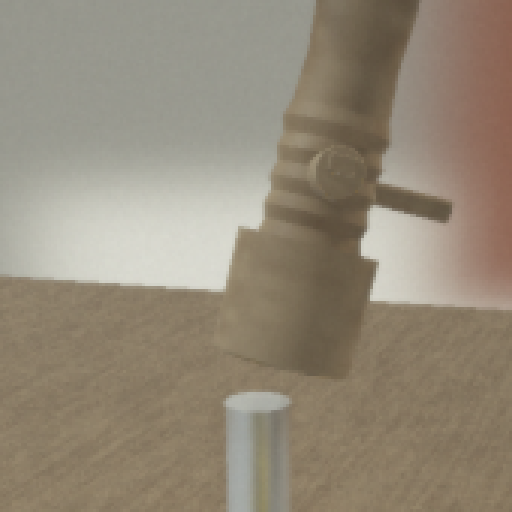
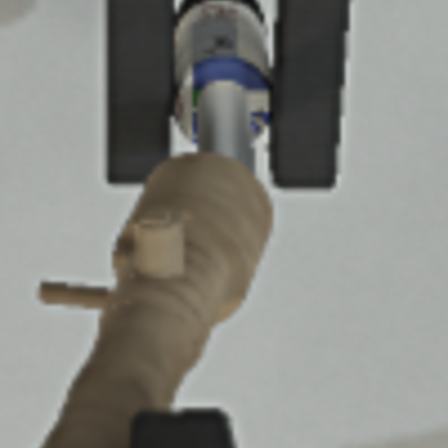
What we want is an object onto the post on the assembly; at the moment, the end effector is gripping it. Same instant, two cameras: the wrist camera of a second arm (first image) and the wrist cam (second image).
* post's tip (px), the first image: (257, 401)
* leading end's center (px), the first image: (280, 362)
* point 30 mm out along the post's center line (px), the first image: (253, 100)
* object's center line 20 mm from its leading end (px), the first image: (328, 164)
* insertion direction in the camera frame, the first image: [0.01, 0.91, 0.43]
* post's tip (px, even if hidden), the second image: (228, 213)
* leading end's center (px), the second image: (208, 208)
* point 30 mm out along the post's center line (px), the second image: (235, 338)
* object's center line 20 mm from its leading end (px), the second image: (160, 314)
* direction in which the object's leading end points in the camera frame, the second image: [0.29, -0.60, 0.75]
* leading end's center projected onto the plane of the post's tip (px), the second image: (207, 191)
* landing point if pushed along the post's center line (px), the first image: (280, 408)

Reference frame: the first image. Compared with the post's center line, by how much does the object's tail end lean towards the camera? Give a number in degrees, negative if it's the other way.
-10

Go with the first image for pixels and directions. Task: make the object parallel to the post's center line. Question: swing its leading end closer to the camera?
no

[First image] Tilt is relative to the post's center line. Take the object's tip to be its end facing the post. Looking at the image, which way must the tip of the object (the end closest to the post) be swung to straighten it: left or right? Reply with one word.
right

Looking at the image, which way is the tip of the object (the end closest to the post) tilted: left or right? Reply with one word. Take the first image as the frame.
left

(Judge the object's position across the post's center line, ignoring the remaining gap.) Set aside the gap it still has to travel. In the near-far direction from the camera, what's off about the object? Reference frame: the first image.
It's too near the camera.

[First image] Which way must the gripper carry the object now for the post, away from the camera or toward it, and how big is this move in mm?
Away from the camera, 2.6 mm.

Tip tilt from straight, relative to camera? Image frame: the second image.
9° toward the camera.
